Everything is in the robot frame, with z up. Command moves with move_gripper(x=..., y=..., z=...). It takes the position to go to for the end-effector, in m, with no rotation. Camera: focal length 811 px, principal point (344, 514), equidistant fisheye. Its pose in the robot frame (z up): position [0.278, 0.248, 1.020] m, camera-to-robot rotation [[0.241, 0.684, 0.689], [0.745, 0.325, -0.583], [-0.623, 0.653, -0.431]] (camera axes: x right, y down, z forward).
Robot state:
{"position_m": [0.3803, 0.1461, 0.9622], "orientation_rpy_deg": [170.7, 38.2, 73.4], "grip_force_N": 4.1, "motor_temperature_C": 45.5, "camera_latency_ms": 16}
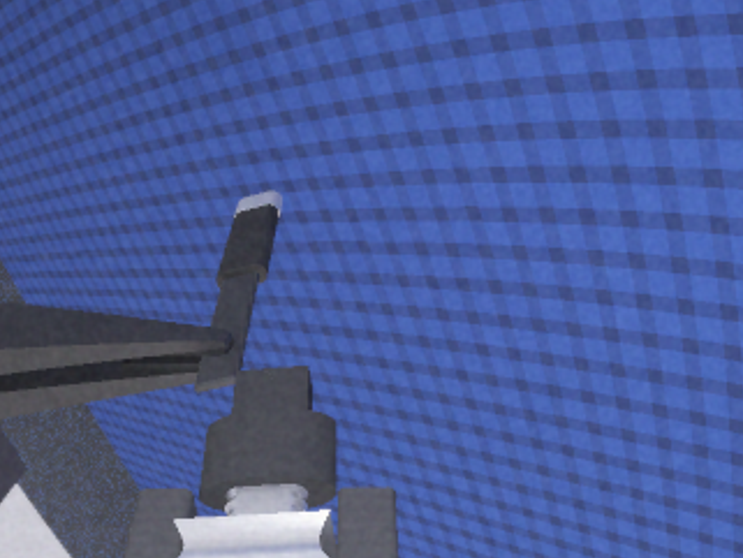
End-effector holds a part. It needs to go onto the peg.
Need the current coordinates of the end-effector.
[0.3803, 0.1461, 0.9622]

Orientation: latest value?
[170.7, 38.2, 73.4]

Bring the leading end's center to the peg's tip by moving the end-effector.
move_gripper(x=0.3800, y=0.1342, z=0.9695)
